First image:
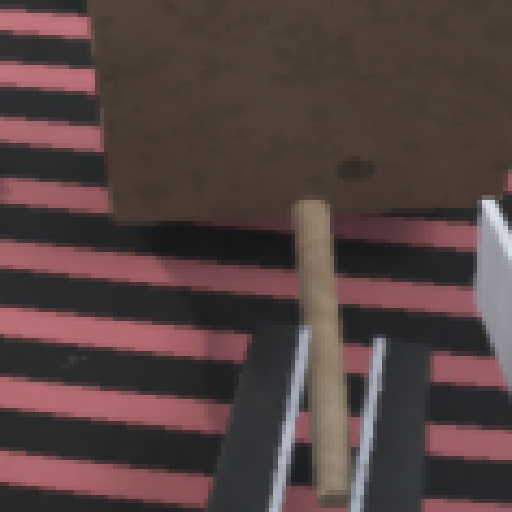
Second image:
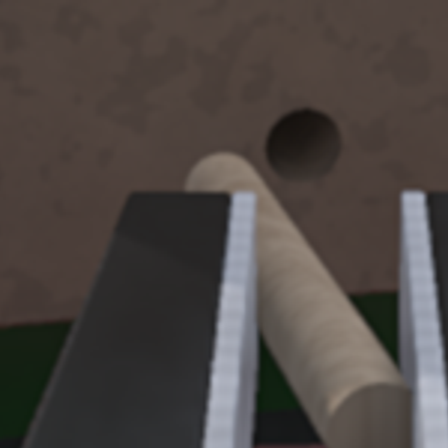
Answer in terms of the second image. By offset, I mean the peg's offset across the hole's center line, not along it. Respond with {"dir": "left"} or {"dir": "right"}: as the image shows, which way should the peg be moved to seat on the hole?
{"dir": "right"}
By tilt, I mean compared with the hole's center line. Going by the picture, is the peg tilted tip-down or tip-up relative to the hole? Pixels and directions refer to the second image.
tip-down
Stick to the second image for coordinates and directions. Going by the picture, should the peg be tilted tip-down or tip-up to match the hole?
tip-up
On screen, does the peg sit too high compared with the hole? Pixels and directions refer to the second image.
No
